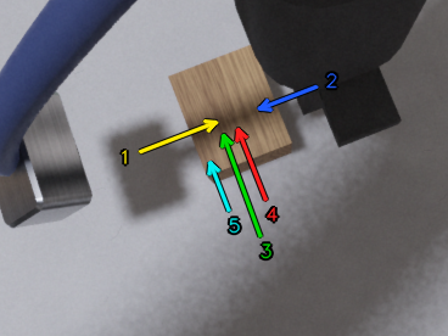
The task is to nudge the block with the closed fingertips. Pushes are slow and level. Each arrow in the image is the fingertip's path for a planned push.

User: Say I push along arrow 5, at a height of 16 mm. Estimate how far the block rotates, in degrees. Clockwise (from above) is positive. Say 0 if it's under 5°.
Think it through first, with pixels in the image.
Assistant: The push goes from (228, 210) to (210, 163).
In the image, it goes mostly up.
The center of mass is at (232, 116).
The push's line passes left of the center of mass.
Pushing up, left of the center of mass, turns it clockwise.
Answer: 12
